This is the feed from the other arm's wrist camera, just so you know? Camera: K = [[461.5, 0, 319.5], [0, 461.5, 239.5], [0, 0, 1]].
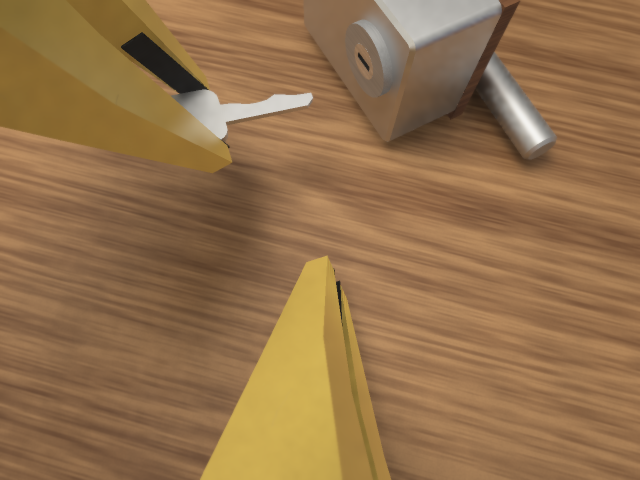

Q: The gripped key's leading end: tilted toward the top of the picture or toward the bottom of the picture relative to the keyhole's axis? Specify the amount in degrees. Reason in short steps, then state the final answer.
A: Leading end at (311,97)
30 mm back along its center line: (233,112)
If it were straight, that would be at (239,129)
The difference has a component of 17.3 px toward the top of the picture
At about 2.89 px/mm, that's 17.3 / 2.89 = 6.0 mm
Its rear end leans asin(6.0 / 30) = 12° that way, so its leading end points toward the bottom of the picture
So: 12 deg down

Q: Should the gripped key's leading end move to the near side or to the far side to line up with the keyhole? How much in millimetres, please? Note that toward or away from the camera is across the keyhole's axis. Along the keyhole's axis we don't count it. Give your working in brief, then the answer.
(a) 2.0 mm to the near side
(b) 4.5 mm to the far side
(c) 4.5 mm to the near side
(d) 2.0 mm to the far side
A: Leading end at (311,97), keyhole at (363,61)
Gap along the axis ≈ 26.4 mm
Pushed straight in, it lands at (371,70)
Its miss has a component of 4.9 px to the near side
Scale that way ≈ 1.09 px/mm
Offset = 4.9 / 1.09 = 4.5 mm
So: b
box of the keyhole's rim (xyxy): [357, 51, 369, 72]
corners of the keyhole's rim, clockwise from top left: (358,51), (369,67), (368,72), (357,56)
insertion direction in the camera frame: [0.88, -0.45, 0.18]
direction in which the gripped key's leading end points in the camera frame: [0.94, -0.26, 0.22]
